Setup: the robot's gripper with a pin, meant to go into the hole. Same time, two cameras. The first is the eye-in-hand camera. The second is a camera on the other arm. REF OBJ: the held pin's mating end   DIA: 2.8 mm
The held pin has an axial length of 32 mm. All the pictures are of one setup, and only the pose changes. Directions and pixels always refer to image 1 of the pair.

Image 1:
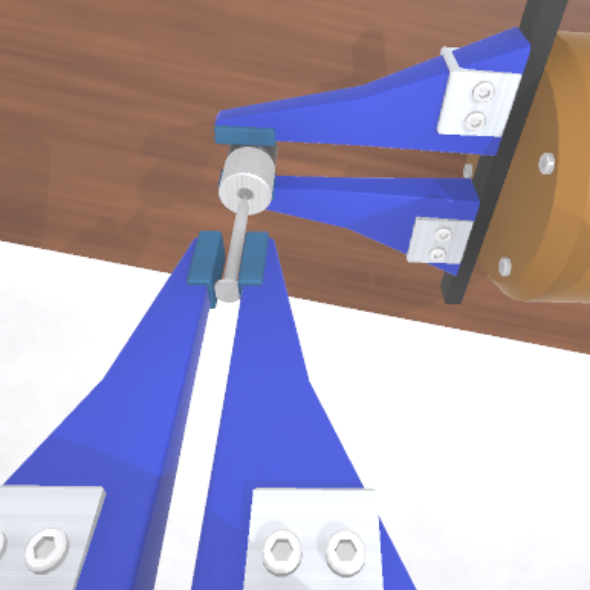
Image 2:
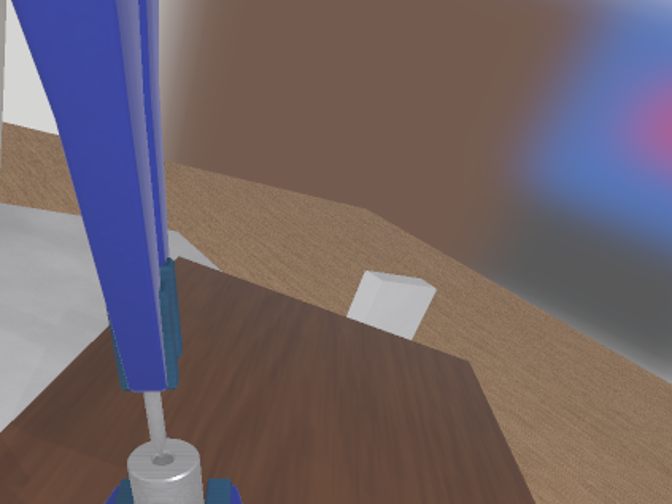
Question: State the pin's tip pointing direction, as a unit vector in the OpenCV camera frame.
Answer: [0.01, -0.65, 0.76]

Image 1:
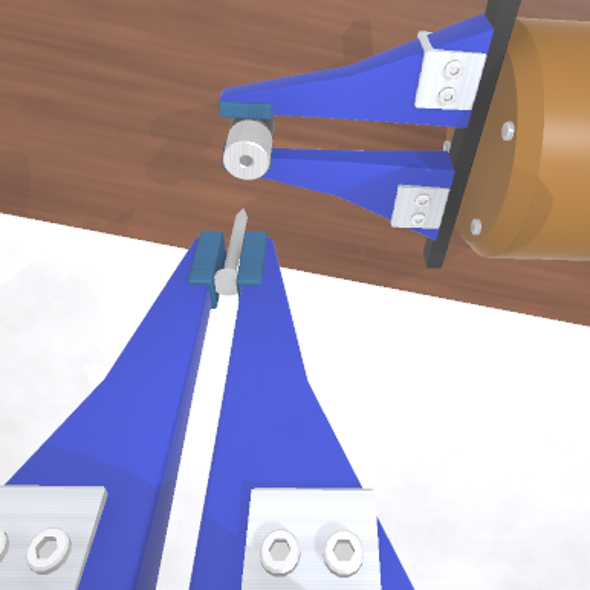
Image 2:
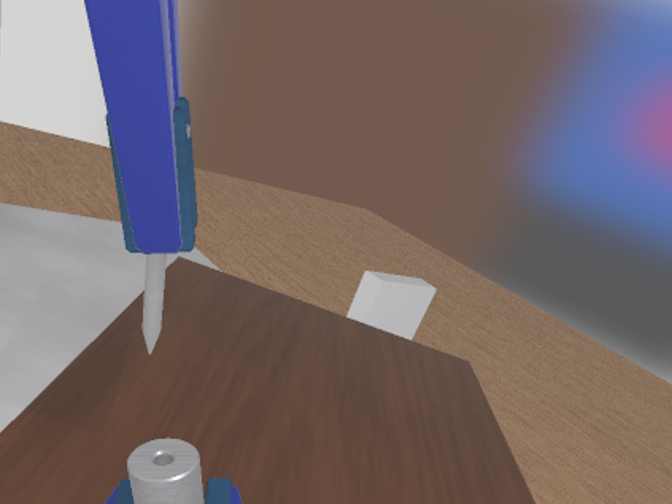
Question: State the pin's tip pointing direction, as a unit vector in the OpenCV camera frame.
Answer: [-0.02, -0.49, 0.87]

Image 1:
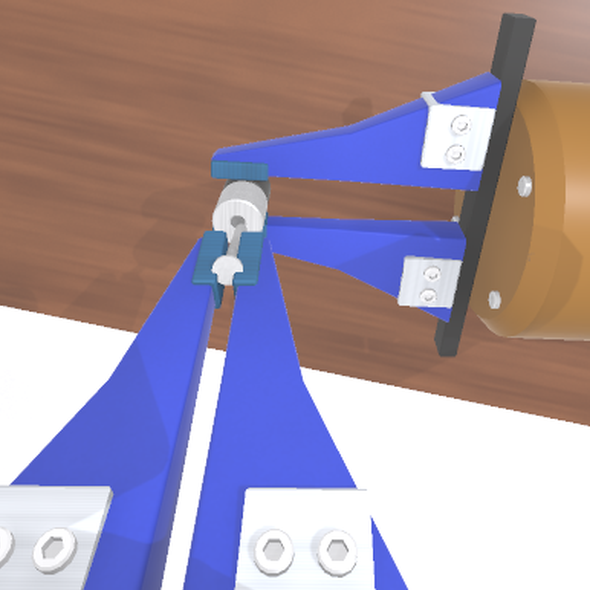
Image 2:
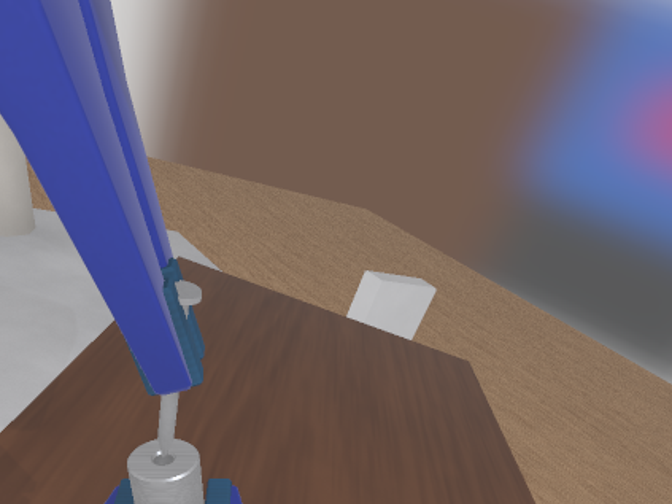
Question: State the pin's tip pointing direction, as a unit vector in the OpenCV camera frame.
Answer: [-0.04, -0.29, 0.96]

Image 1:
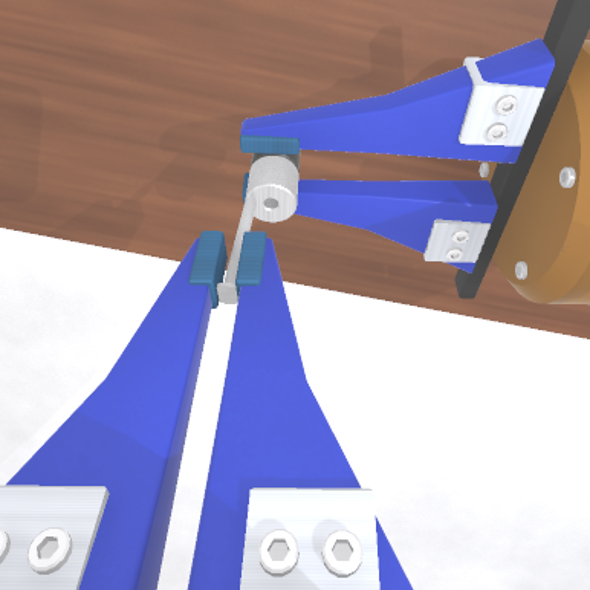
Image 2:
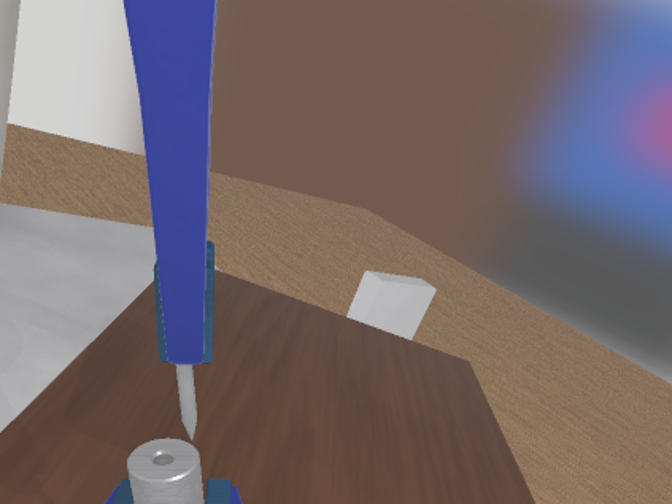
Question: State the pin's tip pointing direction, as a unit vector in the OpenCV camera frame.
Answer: [0.08, -0.70, 0.71]

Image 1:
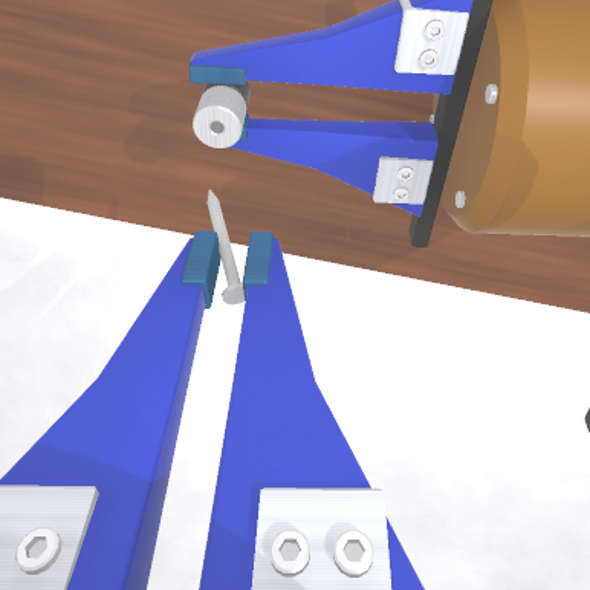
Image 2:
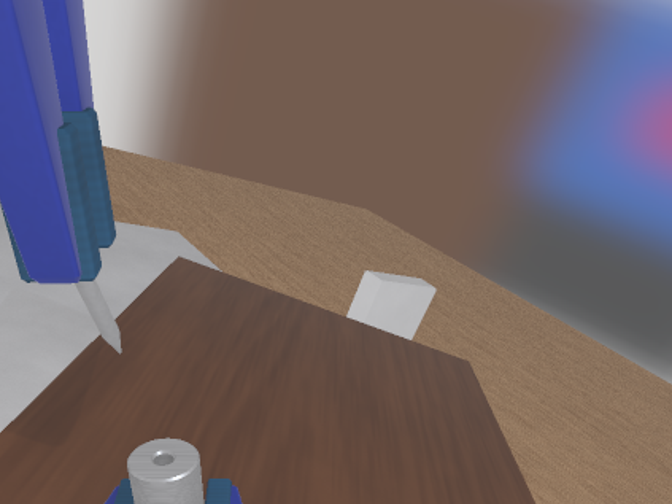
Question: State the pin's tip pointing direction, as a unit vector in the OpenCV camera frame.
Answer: [-0.30, -0.73, 0.61]
